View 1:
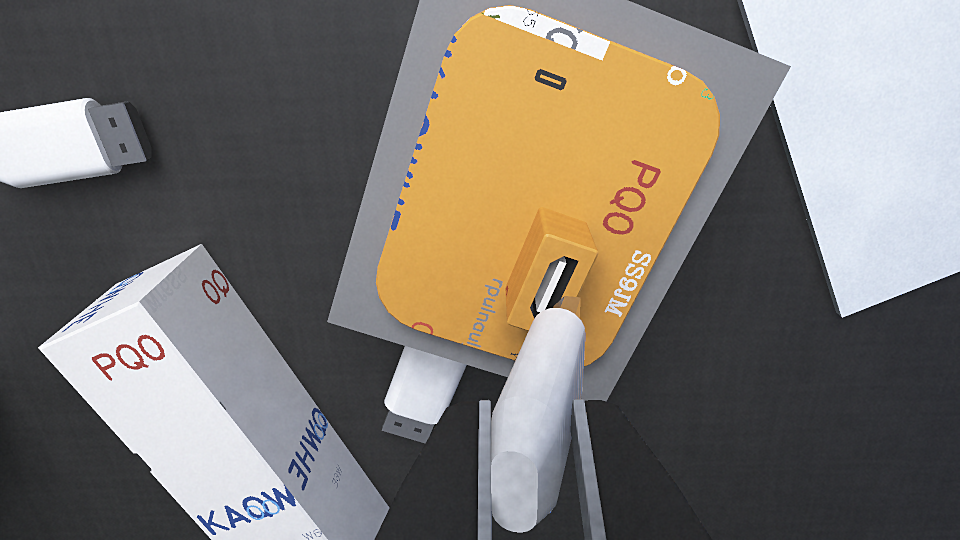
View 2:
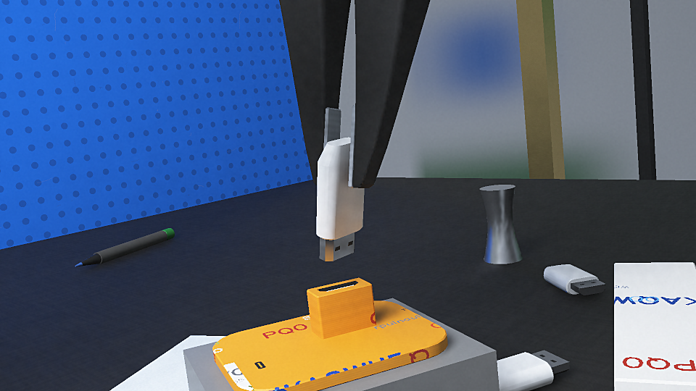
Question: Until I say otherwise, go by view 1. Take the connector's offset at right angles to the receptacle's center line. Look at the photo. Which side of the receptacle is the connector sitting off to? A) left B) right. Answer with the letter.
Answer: B
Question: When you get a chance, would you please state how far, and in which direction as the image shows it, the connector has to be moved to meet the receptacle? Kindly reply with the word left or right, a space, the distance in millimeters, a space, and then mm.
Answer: left 1.0 mm
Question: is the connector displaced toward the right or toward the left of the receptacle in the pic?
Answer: toward the right
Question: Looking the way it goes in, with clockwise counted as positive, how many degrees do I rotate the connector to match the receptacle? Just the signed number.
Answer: +21
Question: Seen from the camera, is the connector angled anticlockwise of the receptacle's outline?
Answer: Yes
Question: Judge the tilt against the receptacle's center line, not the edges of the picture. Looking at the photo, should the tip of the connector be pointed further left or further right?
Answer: It should be pointed further left.
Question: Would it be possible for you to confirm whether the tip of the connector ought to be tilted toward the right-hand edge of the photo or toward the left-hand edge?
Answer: It ought to be tilted toward the left-hand edge.
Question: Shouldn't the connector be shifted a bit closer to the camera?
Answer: Yes
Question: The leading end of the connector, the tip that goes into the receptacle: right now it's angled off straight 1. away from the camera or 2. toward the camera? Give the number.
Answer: 1
